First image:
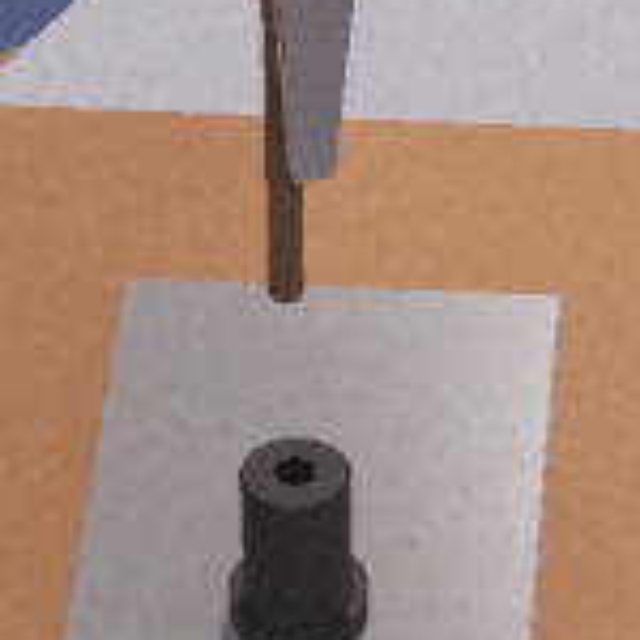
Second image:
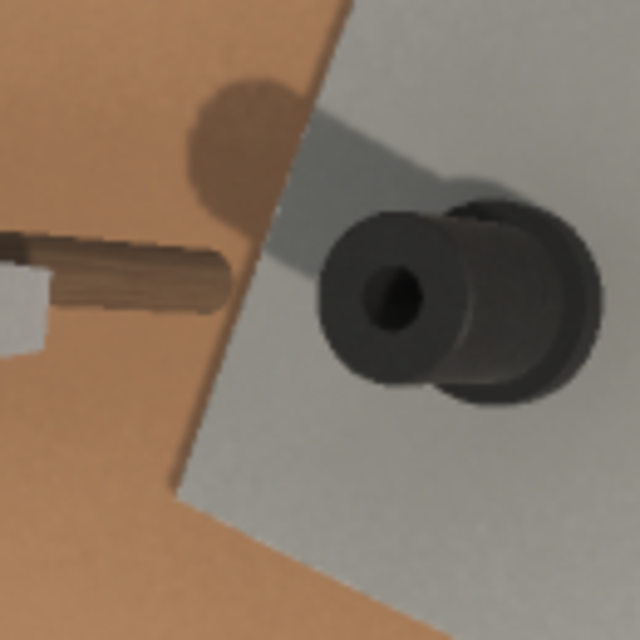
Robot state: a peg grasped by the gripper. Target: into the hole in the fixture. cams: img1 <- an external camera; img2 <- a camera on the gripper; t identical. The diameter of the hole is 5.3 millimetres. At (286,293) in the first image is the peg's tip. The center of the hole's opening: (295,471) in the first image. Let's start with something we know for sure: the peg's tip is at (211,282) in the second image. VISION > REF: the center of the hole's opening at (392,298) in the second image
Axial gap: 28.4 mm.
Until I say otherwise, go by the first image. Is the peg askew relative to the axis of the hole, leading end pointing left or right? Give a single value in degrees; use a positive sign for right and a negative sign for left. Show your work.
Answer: Leading end at (286,293)
20 mm back along its center line: (284,172)
If it were straight, that would be at (282,161)
The difference has a component of 1.6 px right
At about 8.58 px/mm, that's 1.6 / 8.58 = 0.2 mm
Its rear end leans asin(0.2 / 20) = 1° that way, so its leading end points left
Answer: -1

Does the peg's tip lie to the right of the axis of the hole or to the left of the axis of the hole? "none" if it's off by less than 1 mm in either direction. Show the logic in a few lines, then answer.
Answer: Leading end at (286,293), hole at (295,471)
Gap along the axis ≈ 28.4 mm
Pushed straight in, it lands at (291,471)
Its miss has a component of 4.4 px left
Scale that way ≈ 8.14 px/mm
Offset = 4.4 / 8.14 = 0.5 mm
Answer: none

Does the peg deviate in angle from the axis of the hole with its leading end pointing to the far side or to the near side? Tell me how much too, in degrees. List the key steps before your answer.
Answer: If it were straight, the peg would be seen about 50° from end-on
It's seen about 45° from end-on
Its rear end leans 50 - 45 = 5° to the near side, so its leading end points to the far side
Answer: far side, 5°
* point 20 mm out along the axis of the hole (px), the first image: (292,347)
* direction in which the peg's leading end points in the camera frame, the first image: [0.01, 0.65, 0.76]
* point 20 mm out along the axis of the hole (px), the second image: (269,292)
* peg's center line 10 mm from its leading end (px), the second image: (120,275)
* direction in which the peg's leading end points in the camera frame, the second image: [0.38, 0.00, 0.93]
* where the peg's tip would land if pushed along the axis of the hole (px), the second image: (393,291)
